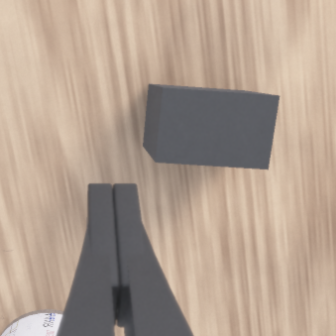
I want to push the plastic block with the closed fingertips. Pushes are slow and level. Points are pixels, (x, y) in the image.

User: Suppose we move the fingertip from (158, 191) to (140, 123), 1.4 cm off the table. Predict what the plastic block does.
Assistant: It slides, and turns clockwise by about 30° (seen from above).
